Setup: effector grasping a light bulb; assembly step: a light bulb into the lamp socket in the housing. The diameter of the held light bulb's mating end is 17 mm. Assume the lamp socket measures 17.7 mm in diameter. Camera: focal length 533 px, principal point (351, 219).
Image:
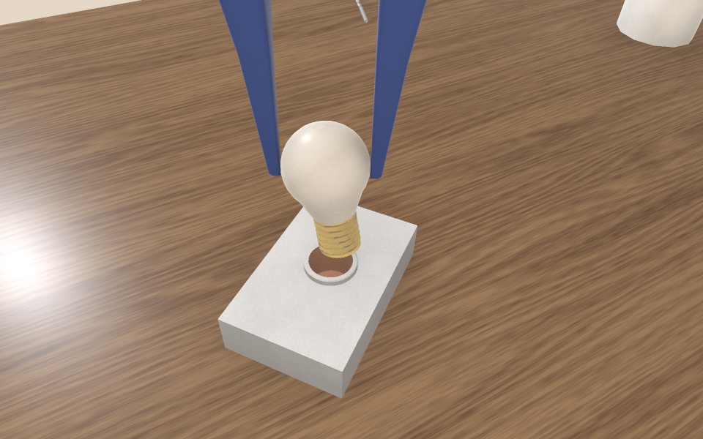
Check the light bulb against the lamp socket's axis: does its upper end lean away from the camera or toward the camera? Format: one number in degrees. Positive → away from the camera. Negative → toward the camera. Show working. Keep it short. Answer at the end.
If it were straight, the light bulb would be seen about 43° from end-on
It's seen about 51° from end-on
Its upper end leans 51 - 43 = 8° away from the camera, so its leading end points toward the camera
So: 8
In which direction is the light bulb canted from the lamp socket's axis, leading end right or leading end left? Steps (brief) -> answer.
Leading end at (340, 245)
50 mm back along its center line: (319, 132)
If it were straight, that would be at (341, 142)
The difference has a component of 22.7 px left
At about 2.99 px/mm, that's 22.7 / 2.99 = 7.6 mm
Its upper end leans asin(7.6 / 50) = 9° that way, so its leading end points right
So: right
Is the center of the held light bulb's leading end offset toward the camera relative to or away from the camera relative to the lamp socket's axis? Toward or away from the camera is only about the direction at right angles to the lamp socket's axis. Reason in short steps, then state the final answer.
Leading end at (340, 245), lamp socket at (330, 260)
Gap along the axis ≈ 5.0 mm
Pushed straight in, it lands at (340, 253)
Its miss has a component of 6.4 px away from the camera
Scale that way ≈ 1.88 px/mm
Offset = 6.4 / 1.88 = 3.4 mm
So: away
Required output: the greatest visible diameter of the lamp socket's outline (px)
44 px
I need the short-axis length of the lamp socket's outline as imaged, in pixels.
33 px
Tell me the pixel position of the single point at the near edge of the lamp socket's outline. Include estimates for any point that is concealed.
(330, 277)
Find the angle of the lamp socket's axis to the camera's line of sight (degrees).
41°
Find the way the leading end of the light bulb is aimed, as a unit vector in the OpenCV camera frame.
[0.13, 0.80, 0.59]
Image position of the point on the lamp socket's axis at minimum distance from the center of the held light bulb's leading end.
(330, 251)
